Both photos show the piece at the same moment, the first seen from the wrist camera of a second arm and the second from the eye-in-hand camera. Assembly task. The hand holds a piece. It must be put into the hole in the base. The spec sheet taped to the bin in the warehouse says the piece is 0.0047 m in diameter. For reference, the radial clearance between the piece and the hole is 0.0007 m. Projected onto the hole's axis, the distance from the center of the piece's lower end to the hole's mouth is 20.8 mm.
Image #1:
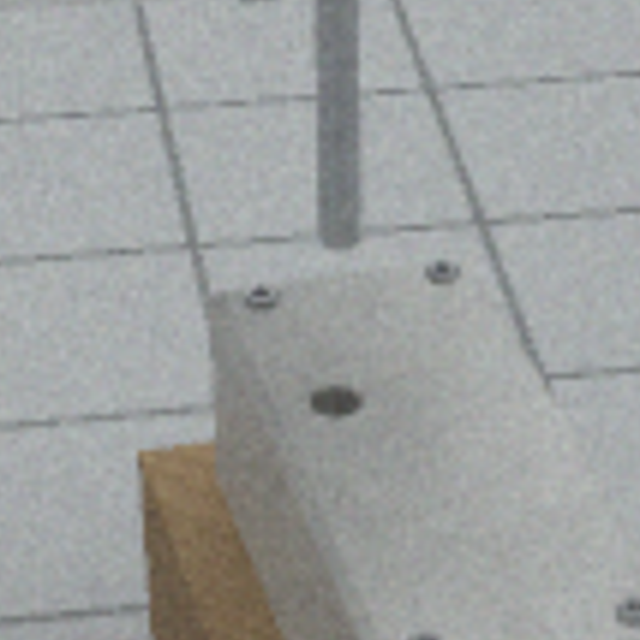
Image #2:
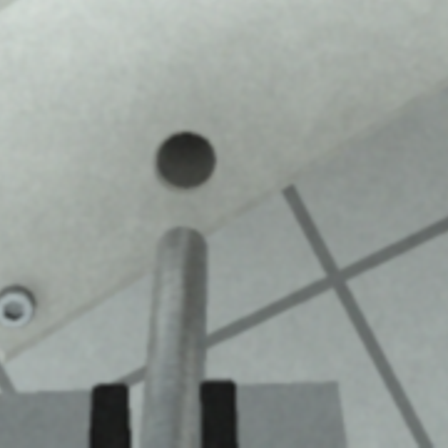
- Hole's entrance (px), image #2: (186, 162)
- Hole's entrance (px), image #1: (335, 400)
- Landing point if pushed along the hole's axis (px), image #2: (185, 155)
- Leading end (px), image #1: (339, 243)
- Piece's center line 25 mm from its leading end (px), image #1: (337, 34)
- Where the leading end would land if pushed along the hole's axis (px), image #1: (342, 400)
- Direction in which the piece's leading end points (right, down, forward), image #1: [-0.02, 0.75, 0.66]
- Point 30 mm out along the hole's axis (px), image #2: (182, 306)
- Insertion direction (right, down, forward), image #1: [-0.02, 0.74, 0.67]

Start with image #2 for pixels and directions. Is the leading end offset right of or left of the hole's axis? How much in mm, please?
Left, 0.2 mm
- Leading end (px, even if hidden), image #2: (182, 248)
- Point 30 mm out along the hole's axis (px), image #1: (331, 169)

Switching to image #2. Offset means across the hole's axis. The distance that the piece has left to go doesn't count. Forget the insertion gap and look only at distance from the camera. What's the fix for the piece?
Move it away from the camera.

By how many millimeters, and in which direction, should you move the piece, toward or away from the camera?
0.7 mm away from the camera

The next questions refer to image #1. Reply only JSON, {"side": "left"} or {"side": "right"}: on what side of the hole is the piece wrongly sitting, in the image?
{"side": "right"}
